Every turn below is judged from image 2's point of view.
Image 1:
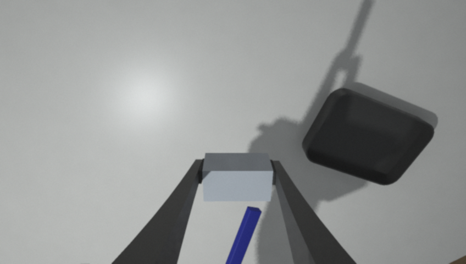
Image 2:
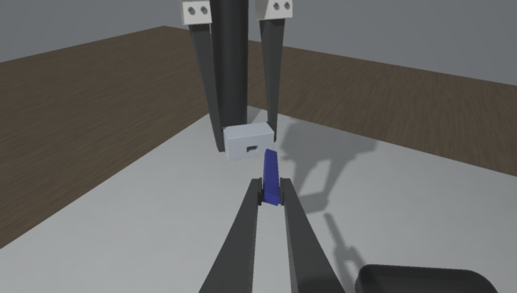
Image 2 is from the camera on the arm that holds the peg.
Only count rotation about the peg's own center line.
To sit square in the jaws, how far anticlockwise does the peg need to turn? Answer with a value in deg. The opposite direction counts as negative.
18.6
